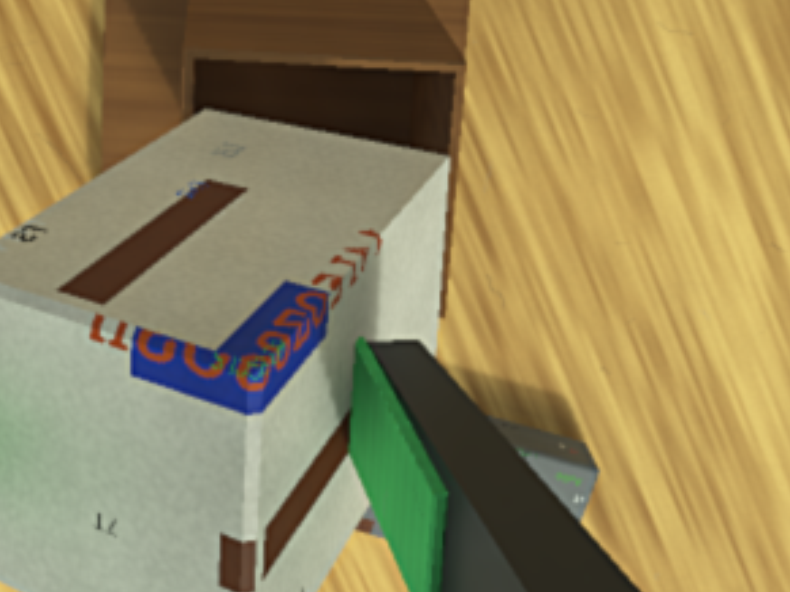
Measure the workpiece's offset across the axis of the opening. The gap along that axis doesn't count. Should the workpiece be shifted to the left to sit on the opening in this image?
No
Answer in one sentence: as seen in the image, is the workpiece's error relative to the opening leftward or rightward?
Its error is leftward.
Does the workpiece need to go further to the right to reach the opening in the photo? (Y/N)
Y
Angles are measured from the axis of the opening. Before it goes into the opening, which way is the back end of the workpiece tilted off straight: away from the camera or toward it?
The back end is tilted 6° toward the camera.
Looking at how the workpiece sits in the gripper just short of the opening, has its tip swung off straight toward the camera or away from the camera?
Its tip has swung 6° away from the camera.
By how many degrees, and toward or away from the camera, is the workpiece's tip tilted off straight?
6 degrees, away from the camera.
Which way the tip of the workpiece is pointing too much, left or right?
It points too much to the right.
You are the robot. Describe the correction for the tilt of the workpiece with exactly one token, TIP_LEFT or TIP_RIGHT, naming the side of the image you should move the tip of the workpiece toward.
TIP_LEFT
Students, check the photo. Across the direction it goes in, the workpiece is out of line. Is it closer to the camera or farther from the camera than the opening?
Farther
